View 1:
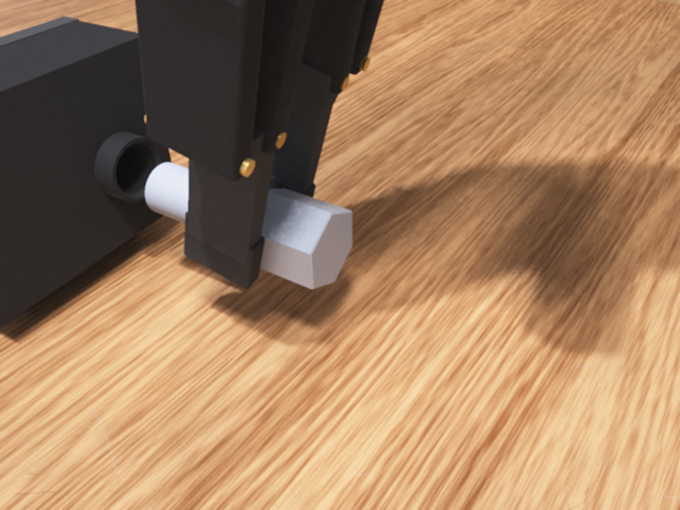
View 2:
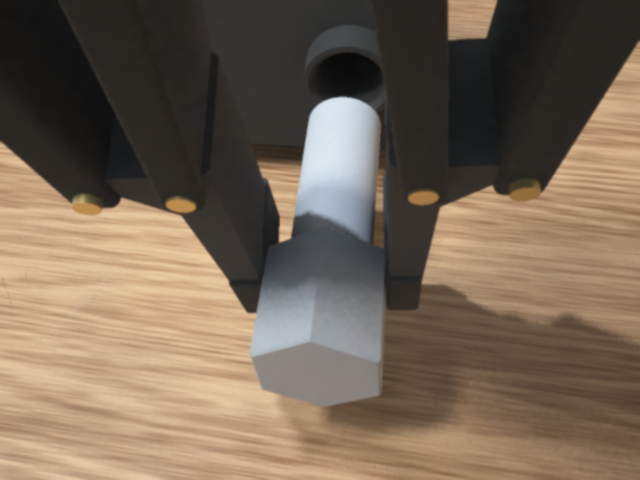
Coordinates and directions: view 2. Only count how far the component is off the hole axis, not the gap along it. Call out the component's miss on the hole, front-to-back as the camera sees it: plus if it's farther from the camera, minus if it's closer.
+4 mm
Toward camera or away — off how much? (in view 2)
4 mm away from the camera.
